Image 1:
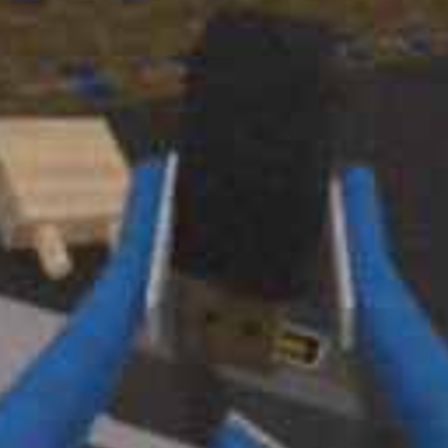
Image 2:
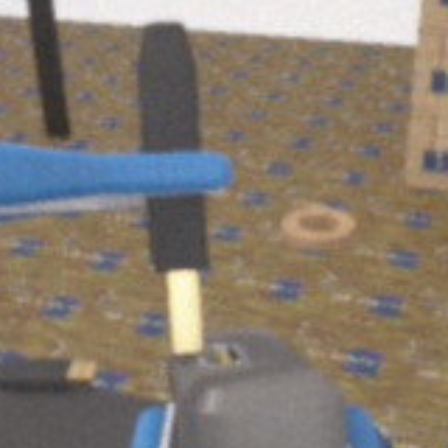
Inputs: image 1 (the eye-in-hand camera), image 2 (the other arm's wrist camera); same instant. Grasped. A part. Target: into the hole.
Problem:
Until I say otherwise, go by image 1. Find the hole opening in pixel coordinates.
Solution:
(271, 338)
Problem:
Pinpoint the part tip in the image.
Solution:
(231, 346)
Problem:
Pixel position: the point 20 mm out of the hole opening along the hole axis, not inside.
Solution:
(291, 213)
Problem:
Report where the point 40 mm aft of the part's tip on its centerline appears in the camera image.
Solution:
(265, 71)
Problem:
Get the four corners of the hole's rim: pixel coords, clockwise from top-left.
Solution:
(233, 313), (322, 340), (312, 365), (220, 336)
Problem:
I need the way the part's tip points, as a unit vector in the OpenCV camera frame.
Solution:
[-0.11, 0.89, 0.44]
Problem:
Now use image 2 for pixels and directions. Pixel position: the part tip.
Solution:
(184, 346)
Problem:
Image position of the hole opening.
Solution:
(219, 354)
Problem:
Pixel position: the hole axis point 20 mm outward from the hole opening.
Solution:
(210, 218)
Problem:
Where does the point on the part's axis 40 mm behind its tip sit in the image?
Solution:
(165, 74)
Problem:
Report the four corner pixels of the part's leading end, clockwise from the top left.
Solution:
(166, 340), (194, 338), (203, 351), (172, 354)
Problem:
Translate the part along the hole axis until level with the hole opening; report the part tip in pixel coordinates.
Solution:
(184, 352)
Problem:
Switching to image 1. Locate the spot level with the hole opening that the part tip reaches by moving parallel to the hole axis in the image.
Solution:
(230, 352)
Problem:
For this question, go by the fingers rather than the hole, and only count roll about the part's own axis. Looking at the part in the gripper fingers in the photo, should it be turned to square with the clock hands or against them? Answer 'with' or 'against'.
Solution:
against
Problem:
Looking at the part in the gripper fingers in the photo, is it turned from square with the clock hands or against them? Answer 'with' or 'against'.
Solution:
with
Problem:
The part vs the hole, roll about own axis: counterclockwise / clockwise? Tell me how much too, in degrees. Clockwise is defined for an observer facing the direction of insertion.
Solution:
Counterclockwise, 1°
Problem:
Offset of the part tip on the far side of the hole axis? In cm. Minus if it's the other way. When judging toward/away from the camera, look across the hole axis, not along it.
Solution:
-0.38
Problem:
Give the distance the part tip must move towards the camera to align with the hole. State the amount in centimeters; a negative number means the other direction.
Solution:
-0.38
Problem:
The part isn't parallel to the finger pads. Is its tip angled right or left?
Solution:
Left
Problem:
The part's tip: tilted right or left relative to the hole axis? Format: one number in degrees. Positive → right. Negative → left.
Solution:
+1
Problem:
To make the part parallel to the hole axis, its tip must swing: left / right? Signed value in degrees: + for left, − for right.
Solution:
+1
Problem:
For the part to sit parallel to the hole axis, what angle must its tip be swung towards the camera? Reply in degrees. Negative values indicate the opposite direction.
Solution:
0
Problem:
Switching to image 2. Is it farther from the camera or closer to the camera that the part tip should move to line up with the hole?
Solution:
Closer
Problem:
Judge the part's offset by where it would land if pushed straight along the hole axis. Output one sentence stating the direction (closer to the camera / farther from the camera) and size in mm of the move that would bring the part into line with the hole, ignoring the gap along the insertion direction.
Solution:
Move it 3.7 mm closer to the camera.
